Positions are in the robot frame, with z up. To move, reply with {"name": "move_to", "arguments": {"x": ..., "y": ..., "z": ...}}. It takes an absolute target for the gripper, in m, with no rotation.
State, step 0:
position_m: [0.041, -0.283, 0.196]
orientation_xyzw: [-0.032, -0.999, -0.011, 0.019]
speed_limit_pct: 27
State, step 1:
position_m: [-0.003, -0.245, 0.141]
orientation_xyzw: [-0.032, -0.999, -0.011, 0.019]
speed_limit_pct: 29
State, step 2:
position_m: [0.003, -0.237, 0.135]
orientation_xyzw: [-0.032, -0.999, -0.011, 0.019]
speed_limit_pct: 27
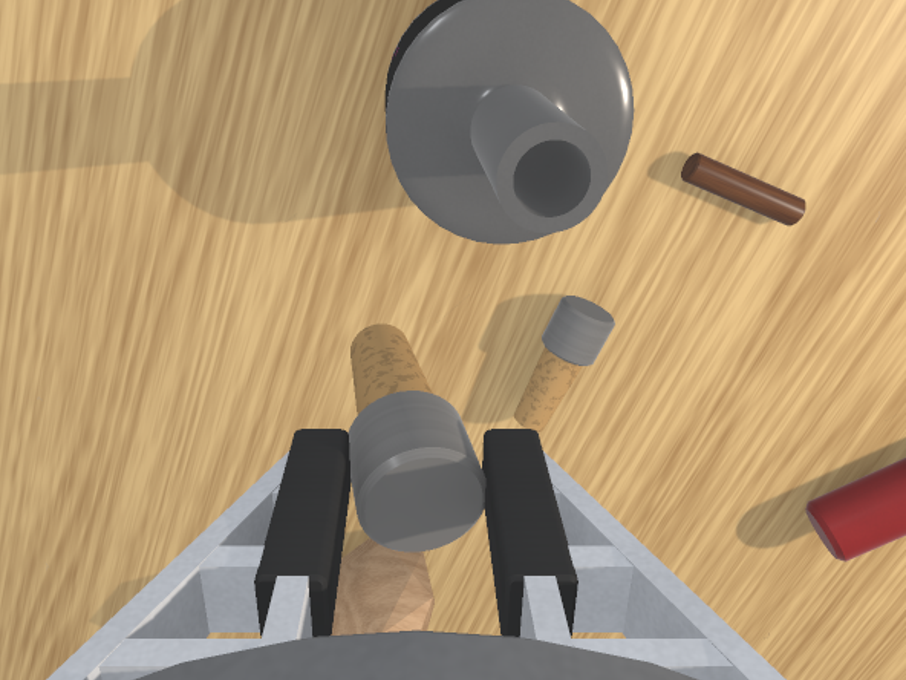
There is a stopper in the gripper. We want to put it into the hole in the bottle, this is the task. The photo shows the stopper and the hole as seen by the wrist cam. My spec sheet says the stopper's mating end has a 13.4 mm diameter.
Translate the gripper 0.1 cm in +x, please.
{"name": "move_to", "arguments": {"x": 0.004, "y": -0.237, "z": 0.135}}

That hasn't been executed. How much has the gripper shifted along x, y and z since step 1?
[0.006, 0.008, -0.006]

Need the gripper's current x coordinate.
0.003 m

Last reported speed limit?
27%
